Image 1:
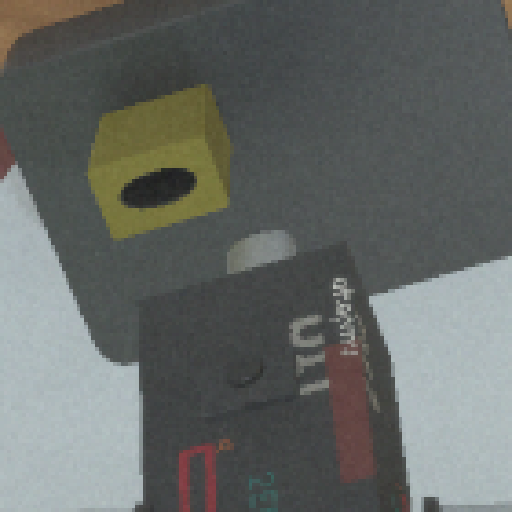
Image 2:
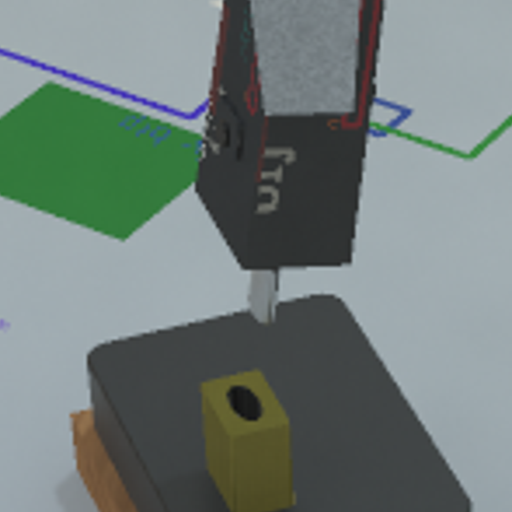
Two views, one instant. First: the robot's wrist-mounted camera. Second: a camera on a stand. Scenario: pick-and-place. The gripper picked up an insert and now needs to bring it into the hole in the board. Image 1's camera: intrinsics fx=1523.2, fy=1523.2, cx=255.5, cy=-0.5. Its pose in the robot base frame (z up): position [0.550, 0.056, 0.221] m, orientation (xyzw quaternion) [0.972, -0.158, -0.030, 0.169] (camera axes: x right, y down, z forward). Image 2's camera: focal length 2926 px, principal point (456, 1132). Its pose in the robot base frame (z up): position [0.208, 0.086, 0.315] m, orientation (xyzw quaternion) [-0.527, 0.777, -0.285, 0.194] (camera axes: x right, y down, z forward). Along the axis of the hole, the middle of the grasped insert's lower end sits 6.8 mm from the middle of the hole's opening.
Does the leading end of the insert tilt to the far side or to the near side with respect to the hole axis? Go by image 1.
Near side

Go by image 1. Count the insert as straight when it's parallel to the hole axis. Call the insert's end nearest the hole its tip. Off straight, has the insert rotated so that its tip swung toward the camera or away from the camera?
Toward the camera

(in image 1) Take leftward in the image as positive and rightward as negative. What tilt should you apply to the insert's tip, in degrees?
-4°

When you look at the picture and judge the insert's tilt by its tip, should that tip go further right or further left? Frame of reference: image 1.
The tip should go further right.

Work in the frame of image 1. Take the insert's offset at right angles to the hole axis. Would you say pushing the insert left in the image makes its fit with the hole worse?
No

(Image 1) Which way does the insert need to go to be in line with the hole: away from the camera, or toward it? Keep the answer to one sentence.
It needs to go toward the camera.

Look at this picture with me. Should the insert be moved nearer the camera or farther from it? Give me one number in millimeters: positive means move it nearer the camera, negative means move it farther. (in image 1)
+2 mm

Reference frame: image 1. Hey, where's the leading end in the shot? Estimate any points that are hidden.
(260, 243)

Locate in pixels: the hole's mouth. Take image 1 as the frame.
(158, 188)

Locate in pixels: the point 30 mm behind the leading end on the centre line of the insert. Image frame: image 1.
(279, 481)

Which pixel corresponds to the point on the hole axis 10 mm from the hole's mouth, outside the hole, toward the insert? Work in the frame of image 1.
(151, 236)

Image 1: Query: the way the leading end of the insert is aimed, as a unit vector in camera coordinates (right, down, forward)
[-0.05, -0.50, 0.87]

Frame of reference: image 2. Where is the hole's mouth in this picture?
(244, 402)

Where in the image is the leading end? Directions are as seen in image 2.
(260, 311)

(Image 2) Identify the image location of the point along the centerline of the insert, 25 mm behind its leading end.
(285, 135)

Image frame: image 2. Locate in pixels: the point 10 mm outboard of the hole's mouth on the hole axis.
(240, 337)

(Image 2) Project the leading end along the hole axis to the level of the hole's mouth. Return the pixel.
(262, 355)

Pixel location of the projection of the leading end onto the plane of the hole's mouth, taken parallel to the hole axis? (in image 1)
(260, 211)
